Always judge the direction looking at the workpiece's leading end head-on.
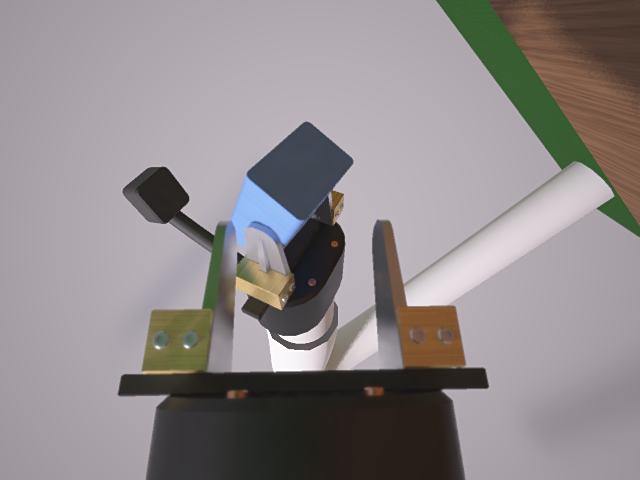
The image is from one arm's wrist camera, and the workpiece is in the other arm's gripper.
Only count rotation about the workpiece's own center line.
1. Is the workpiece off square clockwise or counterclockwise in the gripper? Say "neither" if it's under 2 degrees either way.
Clockwise
